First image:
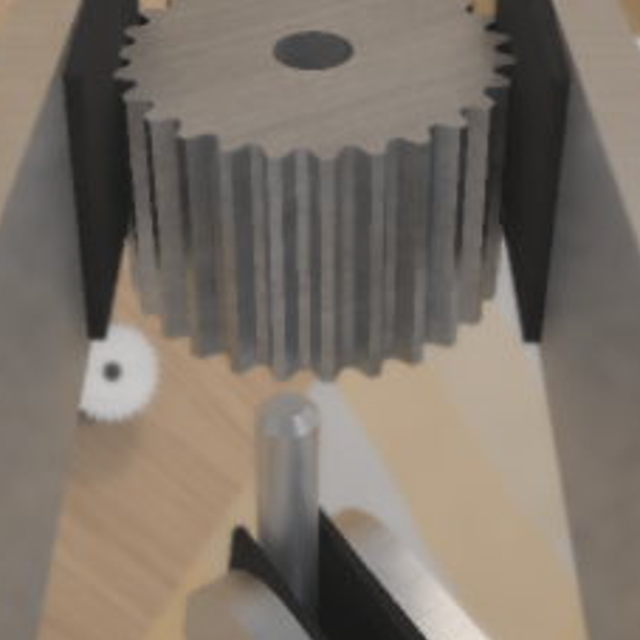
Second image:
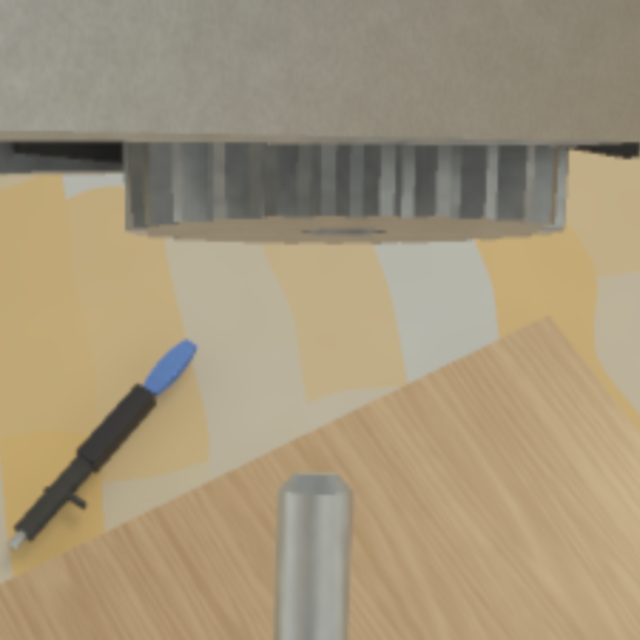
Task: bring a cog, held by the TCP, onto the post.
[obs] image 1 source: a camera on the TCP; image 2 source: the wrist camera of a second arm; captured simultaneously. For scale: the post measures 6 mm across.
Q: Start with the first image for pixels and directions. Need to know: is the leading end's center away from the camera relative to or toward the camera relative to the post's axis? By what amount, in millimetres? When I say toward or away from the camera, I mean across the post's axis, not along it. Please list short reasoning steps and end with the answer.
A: The first image: leading end at (315, 258), post at (286, 404)
The second image: leading end at (344, 231), post at (315, 473)
Let g be the gap along the axis, d the offset away from the first image's camera, and s the offset to the right in the first image
s ≈ 2.5 mm
In the first image it looks 12.0 mm out along the axis: 0.75 g + 0.67 d - 0.01 s = 12.0
In the second image it looks 16.7 mm out along the axis: 1.0 g + 0.07 d - 0.05 s = 16.7
Solving: g = 16.9 mm, d = -1.0 mm
Answer: Toward, 1.0 mm
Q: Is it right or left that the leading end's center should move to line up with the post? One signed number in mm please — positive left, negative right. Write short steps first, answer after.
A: Leading end at (315, 258), post at (286, 404)
Gap along the axis ≈ 17.0 mm
Pushed straight on, it lands at (314, 412)
Its miss has a component of 27.5 px right
Scale that way ≈ 11.12 px/mm
Offset = 27.5 / 11.12 = 2.5 mm
Answer: 2.5
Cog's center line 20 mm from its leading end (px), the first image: (313, 50)
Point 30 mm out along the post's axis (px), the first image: (285, 119)
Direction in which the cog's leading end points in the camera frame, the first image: [0.01, 0.86, 0.51]
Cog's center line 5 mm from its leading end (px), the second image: (345, 154)
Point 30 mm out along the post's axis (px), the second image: (328, 32)
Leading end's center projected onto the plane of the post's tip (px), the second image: (335, 476)
